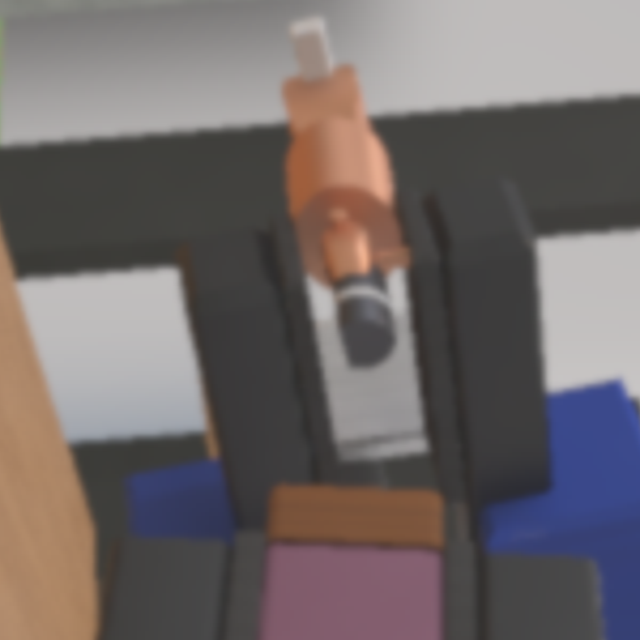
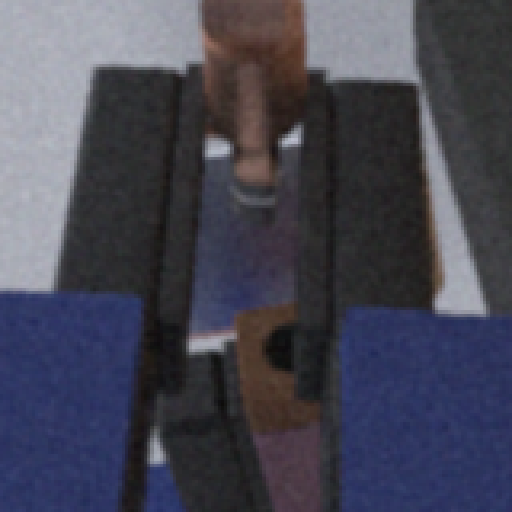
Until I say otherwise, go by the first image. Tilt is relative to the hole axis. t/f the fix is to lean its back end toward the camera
false

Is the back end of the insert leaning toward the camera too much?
Yes

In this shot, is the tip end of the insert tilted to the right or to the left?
It's tilted to the right.

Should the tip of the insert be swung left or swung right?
It should be swung left.

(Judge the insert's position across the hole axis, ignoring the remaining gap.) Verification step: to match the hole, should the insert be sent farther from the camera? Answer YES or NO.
YES
